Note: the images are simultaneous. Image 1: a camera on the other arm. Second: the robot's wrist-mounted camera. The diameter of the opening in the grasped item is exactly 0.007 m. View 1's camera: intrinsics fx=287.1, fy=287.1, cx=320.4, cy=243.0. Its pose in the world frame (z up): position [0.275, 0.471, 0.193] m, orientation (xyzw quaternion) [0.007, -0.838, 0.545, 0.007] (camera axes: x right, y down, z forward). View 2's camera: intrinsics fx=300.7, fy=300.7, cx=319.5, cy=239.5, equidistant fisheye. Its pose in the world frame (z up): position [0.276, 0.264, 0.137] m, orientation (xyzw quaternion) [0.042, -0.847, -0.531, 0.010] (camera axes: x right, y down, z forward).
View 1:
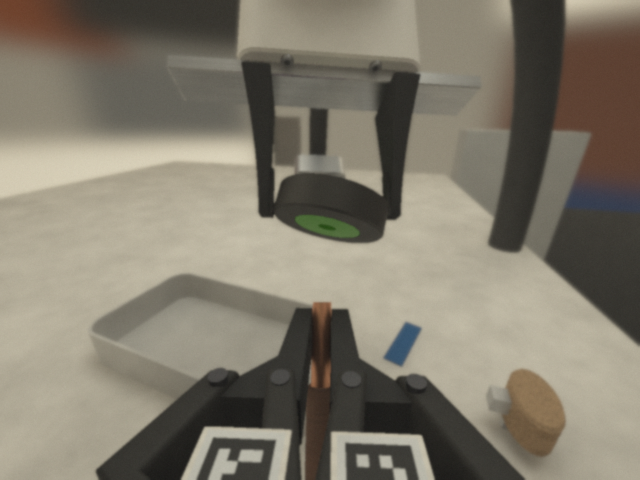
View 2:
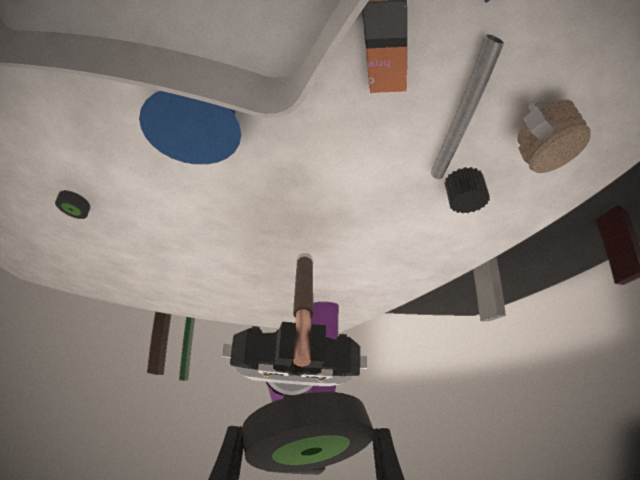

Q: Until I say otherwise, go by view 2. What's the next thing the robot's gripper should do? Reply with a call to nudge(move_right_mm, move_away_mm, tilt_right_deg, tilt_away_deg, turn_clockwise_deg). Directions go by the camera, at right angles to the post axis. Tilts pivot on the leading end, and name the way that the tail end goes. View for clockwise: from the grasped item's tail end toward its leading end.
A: nudge(-1.3, -0.5, -12, 0, 0)
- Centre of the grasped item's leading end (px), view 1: x=326, y=227
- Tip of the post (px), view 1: x=322, y=302
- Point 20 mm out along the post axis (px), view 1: x=323, y=247
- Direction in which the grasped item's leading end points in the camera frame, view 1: [-0.22, 0.95, -0.20]
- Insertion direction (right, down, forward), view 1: [-0.02, 0.98, -0.20]
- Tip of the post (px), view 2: x=301, y=361
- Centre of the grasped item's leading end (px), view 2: x=304, y=423
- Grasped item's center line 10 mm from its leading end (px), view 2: x=310, y=448
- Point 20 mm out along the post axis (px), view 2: x=301, y=404
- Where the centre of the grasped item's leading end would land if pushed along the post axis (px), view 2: x=305, y=362
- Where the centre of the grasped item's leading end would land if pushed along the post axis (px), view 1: x=325, y=302
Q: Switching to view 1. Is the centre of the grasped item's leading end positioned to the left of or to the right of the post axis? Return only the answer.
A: Right
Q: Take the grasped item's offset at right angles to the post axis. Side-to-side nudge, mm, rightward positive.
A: -1.3 mm
